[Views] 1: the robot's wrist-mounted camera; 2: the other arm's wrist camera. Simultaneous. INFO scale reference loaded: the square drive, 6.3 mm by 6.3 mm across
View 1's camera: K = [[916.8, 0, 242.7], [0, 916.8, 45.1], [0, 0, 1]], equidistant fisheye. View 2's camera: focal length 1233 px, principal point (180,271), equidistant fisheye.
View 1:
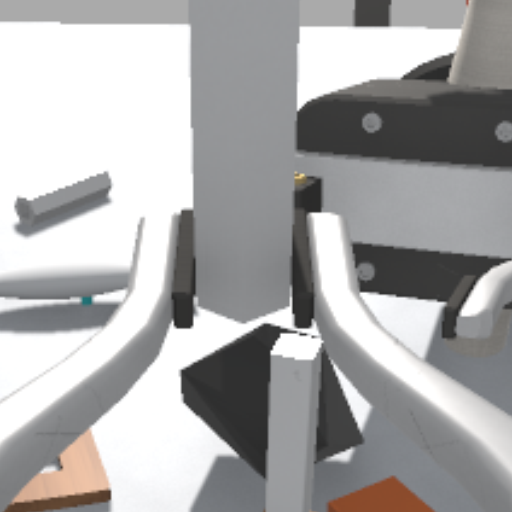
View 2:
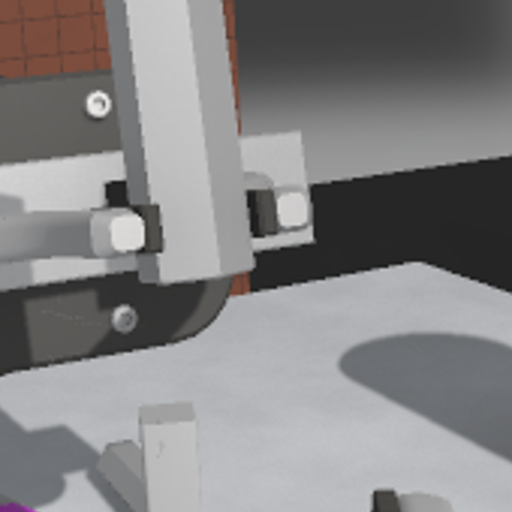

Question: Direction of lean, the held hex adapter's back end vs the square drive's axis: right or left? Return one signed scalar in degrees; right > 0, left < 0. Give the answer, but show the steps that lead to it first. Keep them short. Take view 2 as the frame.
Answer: Leading end at (196,276)
30 mm back along its center line: (165,26)
If it were straight, that would be at (180,23)
The difference has a component of 14.7 px left
At about 8.55 px/mm, that's 14.7 / 8.55 = 1.7 mm
Its back end leans asin(1.7 / 30) = 3° that way, so its leading end points right
Final answer: -3
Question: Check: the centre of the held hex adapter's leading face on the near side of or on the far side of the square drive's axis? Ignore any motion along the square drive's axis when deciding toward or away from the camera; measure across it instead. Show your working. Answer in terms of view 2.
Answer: View 2: leading end at (196,276), square drive at (166,413)
View 1: leading end at (243,291), square drive at (297,346)
Let g be the gap along the axis, d the offset away from view 2's camera, and s the offset to the right in view 2
s ≈ 4.6 mm
In view 2 it looks 16.0 mm out along the axis: 0.93 g + 0.36 d - 0.01 s = 16.0
In view 1 it looks 7.0 mm out along the axis: 0.85 g - 0.5 d + 0.17 s = 7.0
Solving: g = 13.3 mm, d = 10.2 mm
Final answer: far side
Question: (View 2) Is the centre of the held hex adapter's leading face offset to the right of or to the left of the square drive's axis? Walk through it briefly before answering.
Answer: Leading end at (196,276), square drive at (166,413)
Gap along the axis ≈ 13.3 mm
Pushed straight on, it lands at (203,381)
Its miss has a component of 38.9 px right
Scale that way ≈ 8.44 px/mm
Offset = 38.9 / 8.44 = 4.6 mm
Final answer: right
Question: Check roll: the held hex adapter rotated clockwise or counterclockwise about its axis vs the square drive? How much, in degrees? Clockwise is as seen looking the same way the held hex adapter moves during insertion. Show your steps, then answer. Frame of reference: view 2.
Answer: Across its leading end, its midline runs from (149,283) to (242,268)
Matched to the square drive, that would run from (146,282) to (247,269)
So it's rolled about 19° counterclockwise
Final answer: 19° counterclockwise
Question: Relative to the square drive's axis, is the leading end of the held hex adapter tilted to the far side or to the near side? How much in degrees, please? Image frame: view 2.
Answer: 10° to the near side
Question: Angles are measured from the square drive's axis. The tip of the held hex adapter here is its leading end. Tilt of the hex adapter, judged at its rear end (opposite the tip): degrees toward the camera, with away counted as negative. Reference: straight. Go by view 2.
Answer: -10°
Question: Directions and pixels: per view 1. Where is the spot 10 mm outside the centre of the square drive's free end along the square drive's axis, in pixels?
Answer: (299,287)
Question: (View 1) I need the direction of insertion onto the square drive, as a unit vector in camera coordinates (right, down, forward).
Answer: [-0.02, 0.97, 0.23]
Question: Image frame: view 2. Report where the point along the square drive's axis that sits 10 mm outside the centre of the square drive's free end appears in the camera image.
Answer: (160,330)
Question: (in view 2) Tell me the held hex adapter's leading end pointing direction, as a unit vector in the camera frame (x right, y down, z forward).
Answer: [0.12, 0.99, 0.08]
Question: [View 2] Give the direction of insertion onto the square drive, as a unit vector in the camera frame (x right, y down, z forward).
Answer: [0.06, 0.97, 0.25]
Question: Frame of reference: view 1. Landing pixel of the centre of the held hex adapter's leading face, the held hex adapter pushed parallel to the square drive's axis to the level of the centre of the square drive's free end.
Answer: (241,373)
